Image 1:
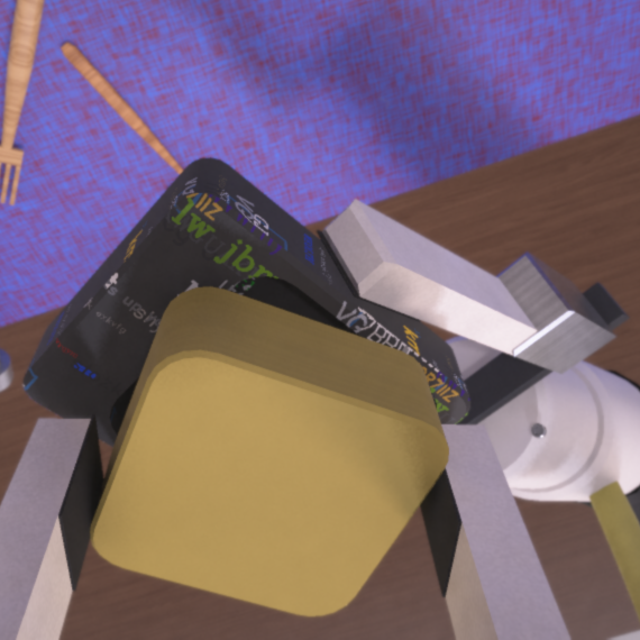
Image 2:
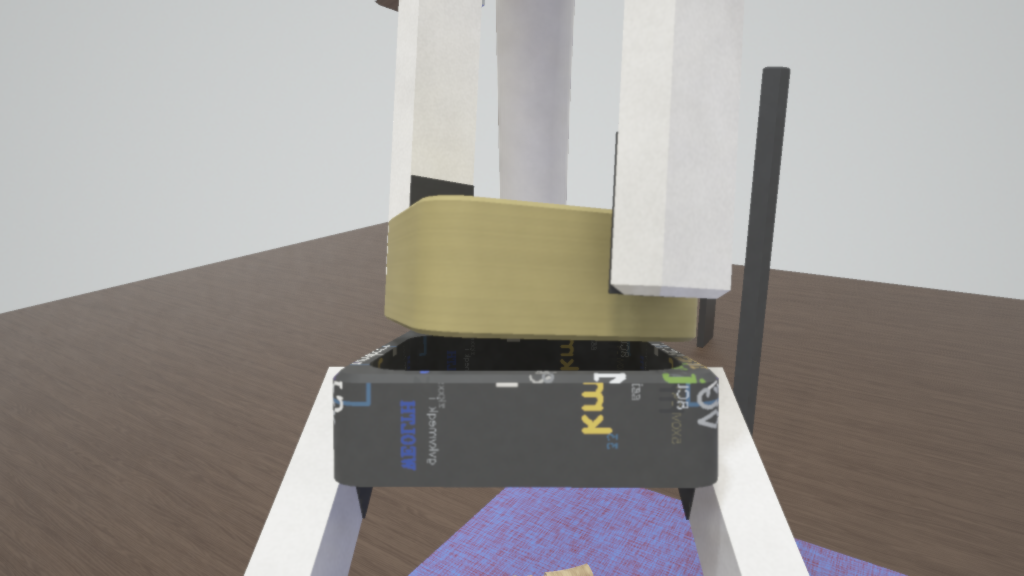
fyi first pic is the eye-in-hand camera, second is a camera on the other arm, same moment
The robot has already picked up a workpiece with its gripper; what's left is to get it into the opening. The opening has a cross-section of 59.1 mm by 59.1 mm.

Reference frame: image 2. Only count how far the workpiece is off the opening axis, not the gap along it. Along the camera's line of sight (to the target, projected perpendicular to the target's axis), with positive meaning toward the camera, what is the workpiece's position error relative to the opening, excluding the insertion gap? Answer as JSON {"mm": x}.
{"mm": -2.9}
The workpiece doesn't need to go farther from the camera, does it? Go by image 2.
No, it doesn't.
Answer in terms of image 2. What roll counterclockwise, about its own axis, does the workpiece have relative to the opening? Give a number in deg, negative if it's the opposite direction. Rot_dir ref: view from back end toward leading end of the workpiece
20
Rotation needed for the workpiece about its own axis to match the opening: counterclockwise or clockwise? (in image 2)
clockwise
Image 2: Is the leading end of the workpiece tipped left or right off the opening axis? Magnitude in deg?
left, 3°
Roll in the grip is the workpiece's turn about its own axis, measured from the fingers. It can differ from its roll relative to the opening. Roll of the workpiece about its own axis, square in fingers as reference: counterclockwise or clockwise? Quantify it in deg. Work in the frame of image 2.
clockwise, 21°
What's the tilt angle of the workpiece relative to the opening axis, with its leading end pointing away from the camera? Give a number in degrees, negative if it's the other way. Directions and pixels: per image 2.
-2
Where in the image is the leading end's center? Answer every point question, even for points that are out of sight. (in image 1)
(262,422)
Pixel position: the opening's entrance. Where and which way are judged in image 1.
(271,416)
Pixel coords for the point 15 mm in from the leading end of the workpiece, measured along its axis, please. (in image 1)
(262,469)
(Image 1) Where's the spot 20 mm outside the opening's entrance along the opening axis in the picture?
(271,482)
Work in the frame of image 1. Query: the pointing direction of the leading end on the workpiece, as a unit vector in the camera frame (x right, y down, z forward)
[0.01, -0.51, 0.86]
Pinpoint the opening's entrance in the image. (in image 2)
(525,348)
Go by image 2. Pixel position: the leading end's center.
(525,328)
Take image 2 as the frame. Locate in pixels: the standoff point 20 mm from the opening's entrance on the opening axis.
(524,258)
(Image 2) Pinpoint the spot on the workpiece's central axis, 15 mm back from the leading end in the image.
(529,261)
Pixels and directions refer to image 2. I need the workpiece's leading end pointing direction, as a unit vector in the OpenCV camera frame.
[-0.05, 1.00, 0.00]
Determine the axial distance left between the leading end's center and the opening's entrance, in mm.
4.3 mm
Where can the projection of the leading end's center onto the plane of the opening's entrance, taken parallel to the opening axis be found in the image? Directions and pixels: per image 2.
(525,347)
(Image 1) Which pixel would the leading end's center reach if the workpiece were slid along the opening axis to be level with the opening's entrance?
(262,409)
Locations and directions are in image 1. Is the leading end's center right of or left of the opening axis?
left
